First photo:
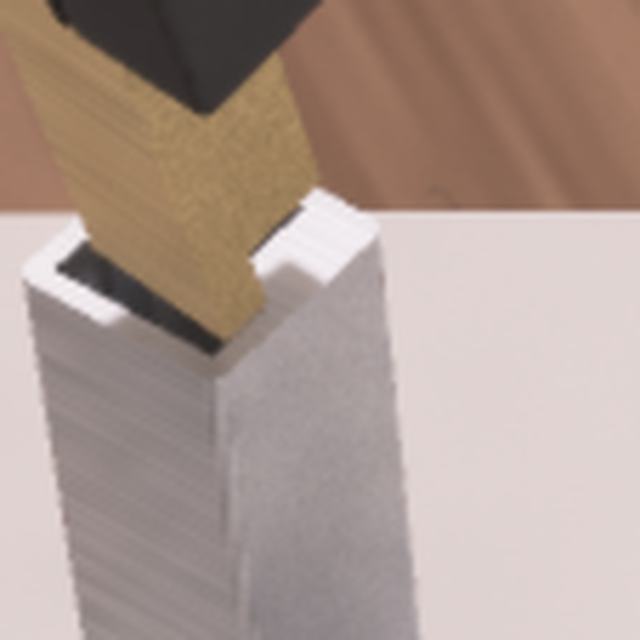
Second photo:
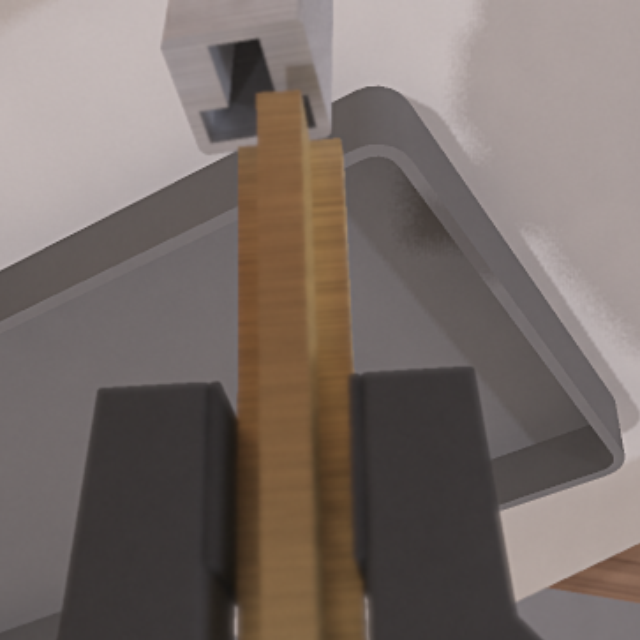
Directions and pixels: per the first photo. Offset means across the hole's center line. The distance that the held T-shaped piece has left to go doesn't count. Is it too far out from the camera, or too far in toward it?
Too far in toward the camera, 4 mm.
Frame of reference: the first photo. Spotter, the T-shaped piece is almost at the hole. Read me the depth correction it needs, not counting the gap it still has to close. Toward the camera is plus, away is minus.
-4 mm
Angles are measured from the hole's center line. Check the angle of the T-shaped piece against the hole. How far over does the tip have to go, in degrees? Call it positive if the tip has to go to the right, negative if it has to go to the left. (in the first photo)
-8°
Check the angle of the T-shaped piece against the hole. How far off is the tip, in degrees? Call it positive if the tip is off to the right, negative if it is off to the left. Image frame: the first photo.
+8°
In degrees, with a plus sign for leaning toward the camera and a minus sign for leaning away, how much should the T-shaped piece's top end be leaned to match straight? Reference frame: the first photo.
-8°
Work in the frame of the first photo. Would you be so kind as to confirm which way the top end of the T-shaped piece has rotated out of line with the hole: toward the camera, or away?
Toward
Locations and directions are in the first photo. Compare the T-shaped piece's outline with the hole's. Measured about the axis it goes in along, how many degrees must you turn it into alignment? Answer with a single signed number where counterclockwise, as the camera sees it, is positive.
+6 degrees
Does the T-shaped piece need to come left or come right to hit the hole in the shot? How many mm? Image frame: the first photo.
Left, 2 mm
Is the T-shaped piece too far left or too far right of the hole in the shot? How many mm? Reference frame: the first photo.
Right, 2 mm
